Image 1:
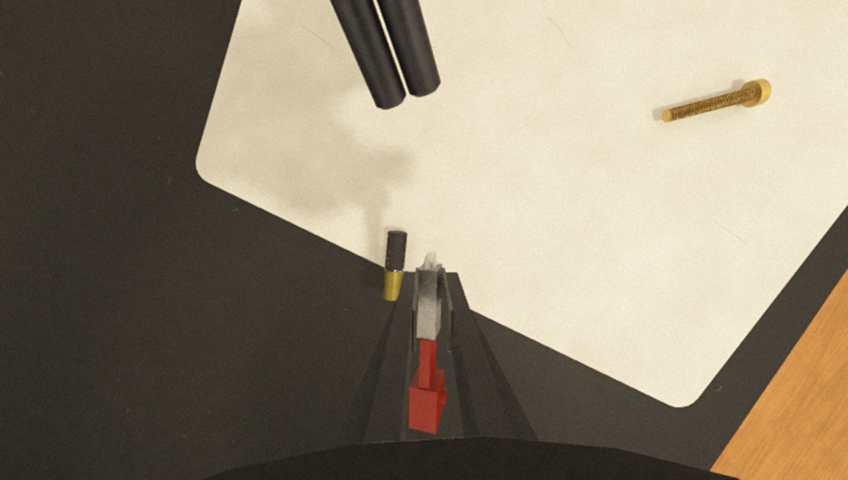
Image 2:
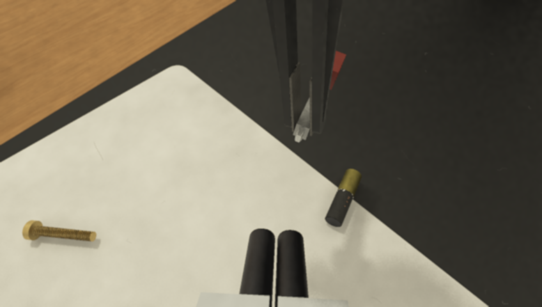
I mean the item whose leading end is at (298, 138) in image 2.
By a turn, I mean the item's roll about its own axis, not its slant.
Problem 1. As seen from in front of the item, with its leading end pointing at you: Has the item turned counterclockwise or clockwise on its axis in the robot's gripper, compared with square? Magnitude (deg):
clockwise, 14°
